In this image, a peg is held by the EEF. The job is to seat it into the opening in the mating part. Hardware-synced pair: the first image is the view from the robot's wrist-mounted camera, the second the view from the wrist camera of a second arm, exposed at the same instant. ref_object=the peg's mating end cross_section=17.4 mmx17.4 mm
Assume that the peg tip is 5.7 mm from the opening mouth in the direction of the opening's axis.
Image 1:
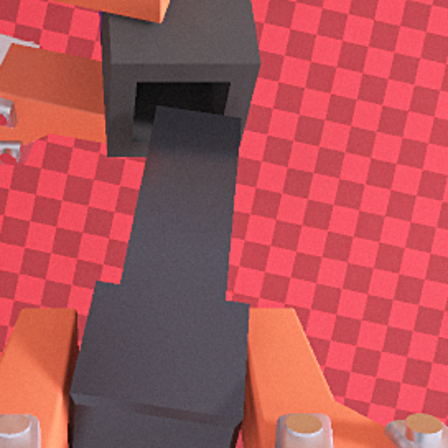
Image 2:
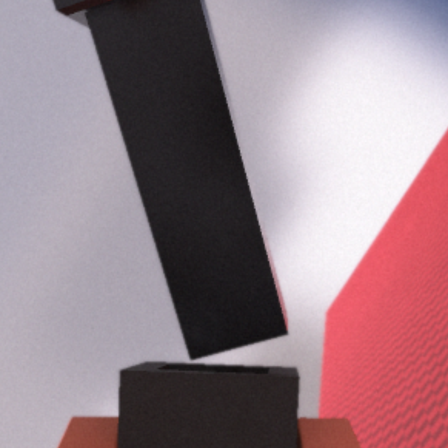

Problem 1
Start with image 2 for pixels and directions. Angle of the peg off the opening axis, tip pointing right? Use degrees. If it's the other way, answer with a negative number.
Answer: 18
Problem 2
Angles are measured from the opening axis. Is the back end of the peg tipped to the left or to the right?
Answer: left
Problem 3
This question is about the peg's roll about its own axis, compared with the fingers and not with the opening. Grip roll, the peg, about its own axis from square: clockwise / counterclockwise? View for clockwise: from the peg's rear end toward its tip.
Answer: Clockwise
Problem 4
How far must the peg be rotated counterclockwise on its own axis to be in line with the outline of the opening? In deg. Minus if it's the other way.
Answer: 1
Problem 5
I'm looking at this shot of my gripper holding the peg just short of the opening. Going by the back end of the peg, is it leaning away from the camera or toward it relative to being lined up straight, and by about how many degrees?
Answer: Toward the camera, 11°
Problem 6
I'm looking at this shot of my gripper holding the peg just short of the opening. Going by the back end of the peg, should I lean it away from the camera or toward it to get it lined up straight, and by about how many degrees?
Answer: Away from the camera, 11°
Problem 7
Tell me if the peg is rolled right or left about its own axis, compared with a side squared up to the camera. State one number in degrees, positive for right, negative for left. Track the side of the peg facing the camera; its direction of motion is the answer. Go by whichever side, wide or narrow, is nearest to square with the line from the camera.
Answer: -6
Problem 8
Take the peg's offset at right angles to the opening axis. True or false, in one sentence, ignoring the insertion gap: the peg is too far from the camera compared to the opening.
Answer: True, it is too far from the camera.
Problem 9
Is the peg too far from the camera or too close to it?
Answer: Too far from the camera, by 3 mm.
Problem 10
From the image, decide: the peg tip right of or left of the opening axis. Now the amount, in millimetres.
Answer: Right, 4 mm
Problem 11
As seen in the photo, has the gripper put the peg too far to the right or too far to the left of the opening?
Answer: It has put it too far to the right.
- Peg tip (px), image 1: (193, 147)
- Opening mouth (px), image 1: (179, 113)
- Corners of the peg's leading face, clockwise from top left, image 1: (157, 105), (241, 118), (228, 187), (149, 175)
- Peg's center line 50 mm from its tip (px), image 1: (169, 313)
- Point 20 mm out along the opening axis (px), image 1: (187, 192)
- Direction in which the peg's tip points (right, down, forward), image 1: [0.11, -0.71, 0.70]
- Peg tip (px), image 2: (240, 336)
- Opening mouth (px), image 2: (215, 368)
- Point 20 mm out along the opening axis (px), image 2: (219, 253)
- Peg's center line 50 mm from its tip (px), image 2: (158, 44)
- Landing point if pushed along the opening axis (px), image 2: (239, 368)
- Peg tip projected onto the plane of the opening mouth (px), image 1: (191, 125)
